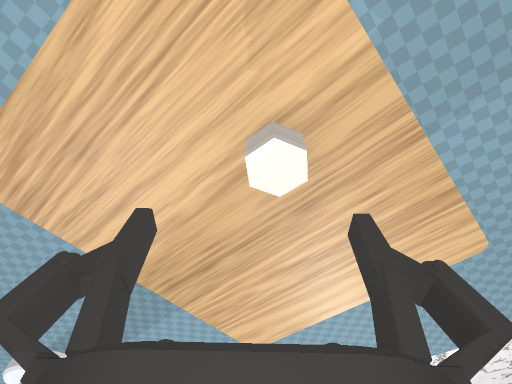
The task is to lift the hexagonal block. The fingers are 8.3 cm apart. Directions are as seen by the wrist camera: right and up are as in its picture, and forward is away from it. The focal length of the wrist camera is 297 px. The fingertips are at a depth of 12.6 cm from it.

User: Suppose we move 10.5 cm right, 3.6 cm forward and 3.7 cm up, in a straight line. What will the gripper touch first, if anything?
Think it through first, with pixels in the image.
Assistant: Path of the gripper's tip: [252, 222] to [446, 147]
Height above the table: 7.7 cm to 2.5 cm
Nothing is in the way.
Answer: Nothing

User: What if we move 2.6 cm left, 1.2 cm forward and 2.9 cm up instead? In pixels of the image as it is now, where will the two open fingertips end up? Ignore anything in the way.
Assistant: [108, 154] and [287, 159]
